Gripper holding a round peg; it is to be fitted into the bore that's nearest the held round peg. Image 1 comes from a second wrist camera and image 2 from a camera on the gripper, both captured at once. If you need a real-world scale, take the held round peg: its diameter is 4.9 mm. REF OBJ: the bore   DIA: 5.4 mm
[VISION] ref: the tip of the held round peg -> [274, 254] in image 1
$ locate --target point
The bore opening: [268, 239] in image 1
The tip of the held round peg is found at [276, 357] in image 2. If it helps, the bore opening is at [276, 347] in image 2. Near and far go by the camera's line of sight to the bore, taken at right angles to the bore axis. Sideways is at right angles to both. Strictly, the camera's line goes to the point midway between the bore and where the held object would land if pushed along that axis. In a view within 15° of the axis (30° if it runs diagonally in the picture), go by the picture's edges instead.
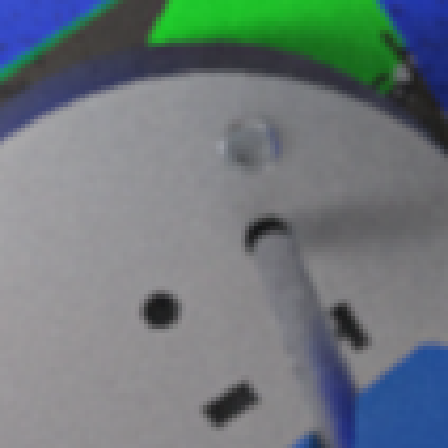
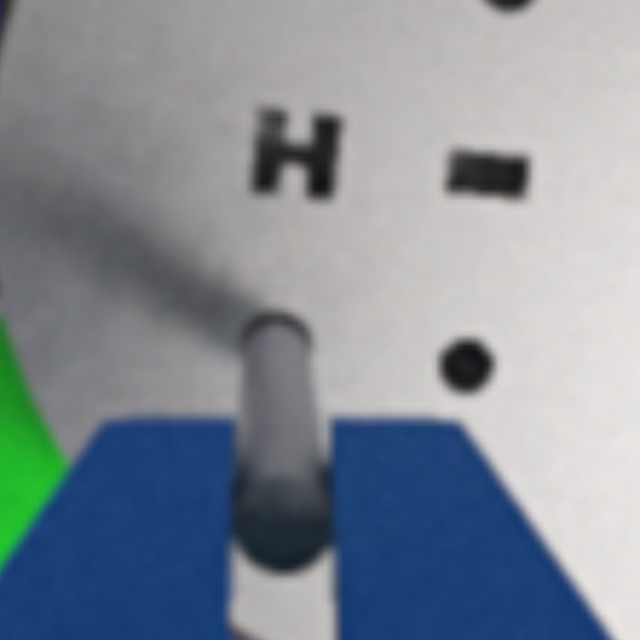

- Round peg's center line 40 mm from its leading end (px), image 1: [346, 430]
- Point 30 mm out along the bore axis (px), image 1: [318, 354]
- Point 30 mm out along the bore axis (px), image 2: [275, 426]
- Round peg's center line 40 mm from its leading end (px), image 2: [282, 481]
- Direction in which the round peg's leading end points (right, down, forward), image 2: [-0.01, -0.07, 1.00]
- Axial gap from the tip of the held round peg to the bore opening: 4.6 mm
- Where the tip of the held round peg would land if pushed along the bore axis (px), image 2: [276, 347]
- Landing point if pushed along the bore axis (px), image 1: [268, 239]
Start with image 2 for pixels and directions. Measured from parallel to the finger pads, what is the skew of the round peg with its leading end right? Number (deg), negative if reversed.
-1
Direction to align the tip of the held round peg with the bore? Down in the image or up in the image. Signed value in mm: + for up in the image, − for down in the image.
0.0
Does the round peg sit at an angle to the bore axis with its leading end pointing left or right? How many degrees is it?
0 degrees
